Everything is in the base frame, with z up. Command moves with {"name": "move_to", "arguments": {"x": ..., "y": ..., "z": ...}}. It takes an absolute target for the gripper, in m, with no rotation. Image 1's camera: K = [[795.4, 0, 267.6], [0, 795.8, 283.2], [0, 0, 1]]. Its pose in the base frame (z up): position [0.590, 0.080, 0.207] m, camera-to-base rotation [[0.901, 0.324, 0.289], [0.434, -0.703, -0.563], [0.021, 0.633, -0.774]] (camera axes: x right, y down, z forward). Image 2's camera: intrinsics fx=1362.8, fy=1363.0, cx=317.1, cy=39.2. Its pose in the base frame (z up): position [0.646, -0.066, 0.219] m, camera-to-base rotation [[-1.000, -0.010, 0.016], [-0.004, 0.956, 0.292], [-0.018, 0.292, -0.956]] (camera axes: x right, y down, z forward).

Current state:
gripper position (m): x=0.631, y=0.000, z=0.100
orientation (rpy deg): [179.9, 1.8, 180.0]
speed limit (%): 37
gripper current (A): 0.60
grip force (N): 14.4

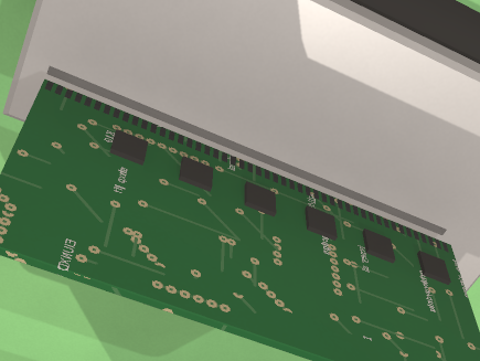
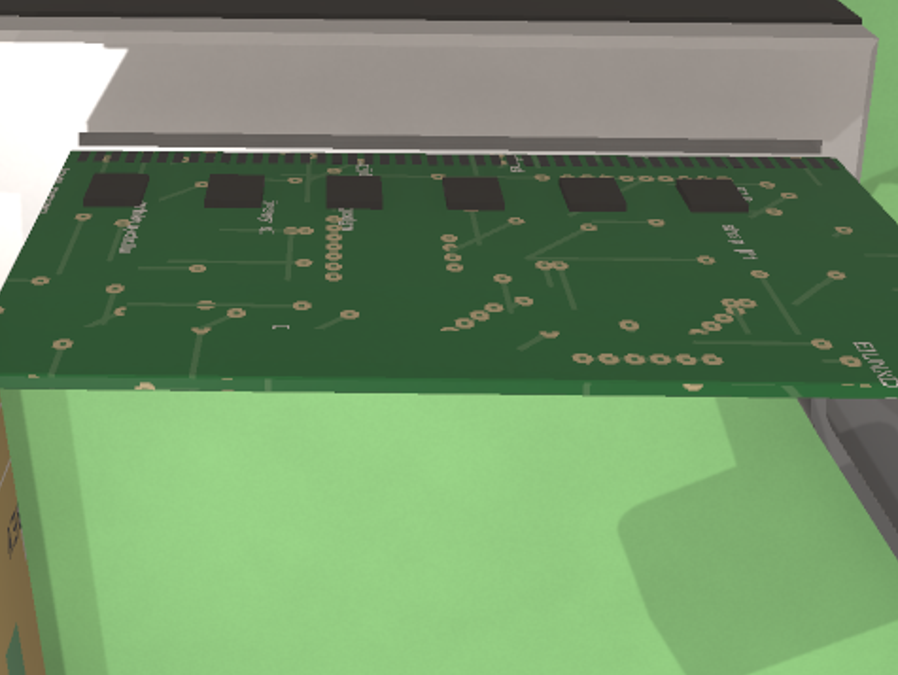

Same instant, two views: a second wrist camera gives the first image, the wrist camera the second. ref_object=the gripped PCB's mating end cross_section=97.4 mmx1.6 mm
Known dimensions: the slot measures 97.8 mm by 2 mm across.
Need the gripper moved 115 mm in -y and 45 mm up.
{"name": "move_to", "arguments": {"x": 0.631, "y": -0.115, "z": 0.145}}
